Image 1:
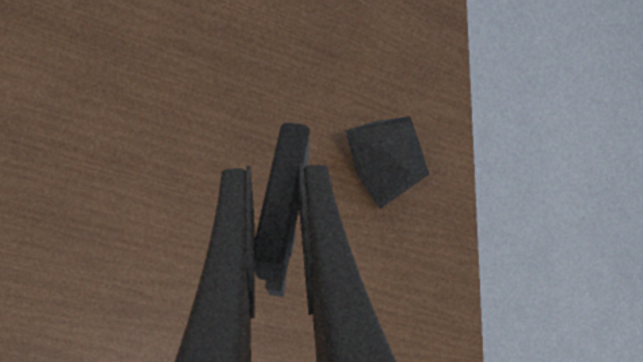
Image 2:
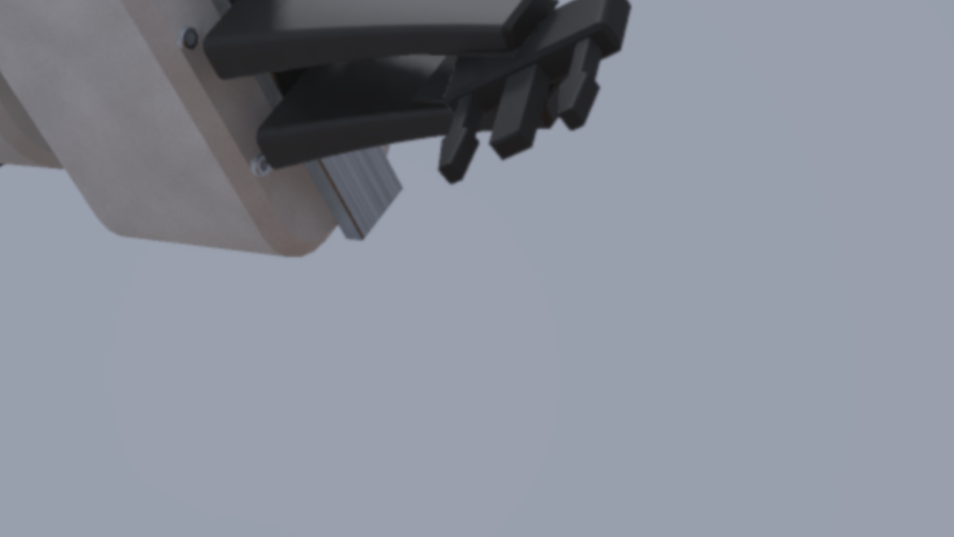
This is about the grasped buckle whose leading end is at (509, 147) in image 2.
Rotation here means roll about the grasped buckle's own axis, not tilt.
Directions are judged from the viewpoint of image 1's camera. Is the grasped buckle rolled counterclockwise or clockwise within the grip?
Clockwise

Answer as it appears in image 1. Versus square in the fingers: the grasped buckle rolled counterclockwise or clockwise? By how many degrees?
Clockwise, 13°

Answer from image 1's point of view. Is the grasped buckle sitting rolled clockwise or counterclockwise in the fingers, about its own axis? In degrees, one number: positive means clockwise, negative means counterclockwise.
13

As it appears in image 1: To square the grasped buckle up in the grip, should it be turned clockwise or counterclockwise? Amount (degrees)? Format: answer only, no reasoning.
Counterclockwise, 13°

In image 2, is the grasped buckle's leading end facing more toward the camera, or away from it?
Toward
